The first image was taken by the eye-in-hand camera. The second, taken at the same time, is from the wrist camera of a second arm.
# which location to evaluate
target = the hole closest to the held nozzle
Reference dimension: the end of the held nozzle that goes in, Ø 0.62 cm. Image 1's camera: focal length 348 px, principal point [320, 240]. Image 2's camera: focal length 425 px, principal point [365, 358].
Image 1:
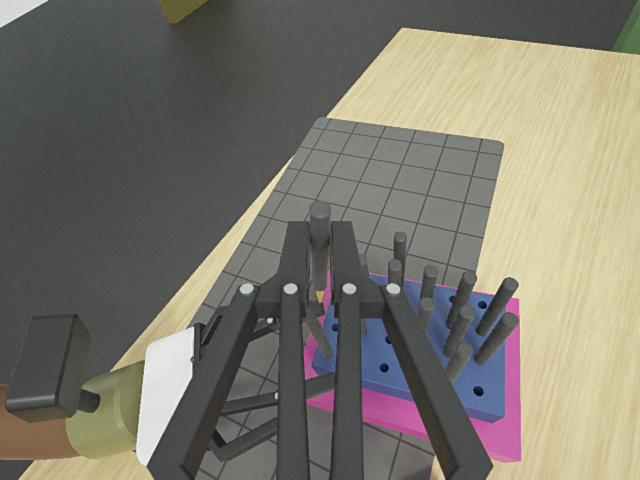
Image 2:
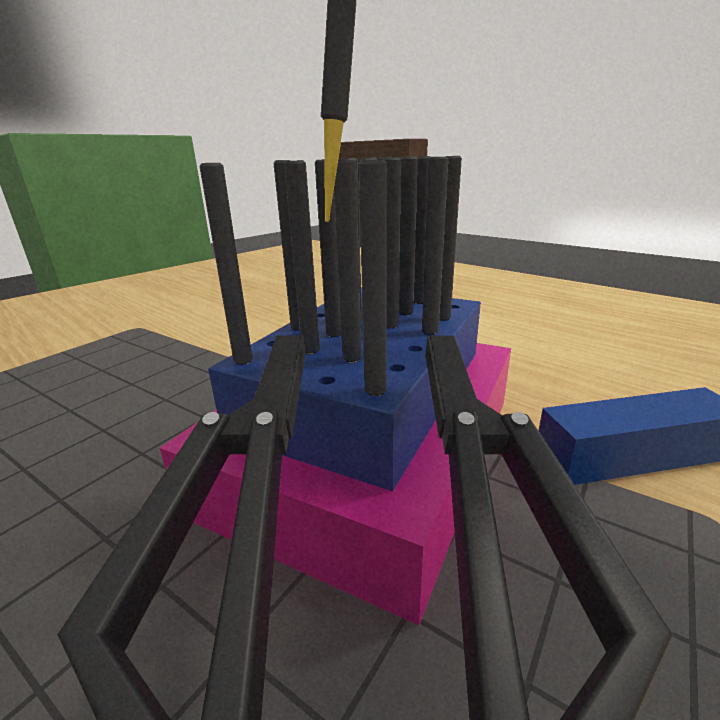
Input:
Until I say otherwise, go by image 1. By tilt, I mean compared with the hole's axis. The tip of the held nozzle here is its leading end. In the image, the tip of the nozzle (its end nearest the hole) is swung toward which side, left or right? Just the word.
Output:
left

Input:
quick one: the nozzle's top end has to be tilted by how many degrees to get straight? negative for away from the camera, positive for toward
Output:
-8°

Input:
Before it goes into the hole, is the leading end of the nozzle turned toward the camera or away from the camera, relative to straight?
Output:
away

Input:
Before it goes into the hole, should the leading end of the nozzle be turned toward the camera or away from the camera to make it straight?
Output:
toward

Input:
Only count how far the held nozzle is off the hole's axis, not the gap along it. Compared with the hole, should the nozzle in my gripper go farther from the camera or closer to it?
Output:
It should go farther from the camera.

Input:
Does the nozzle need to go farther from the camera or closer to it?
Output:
Farther from the camera, by 3.5 mm.

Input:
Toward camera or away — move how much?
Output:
3.5 mm away from the camera.

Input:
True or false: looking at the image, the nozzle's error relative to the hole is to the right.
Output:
False

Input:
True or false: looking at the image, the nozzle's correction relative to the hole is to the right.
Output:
True

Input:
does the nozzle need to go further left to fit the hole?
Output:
no
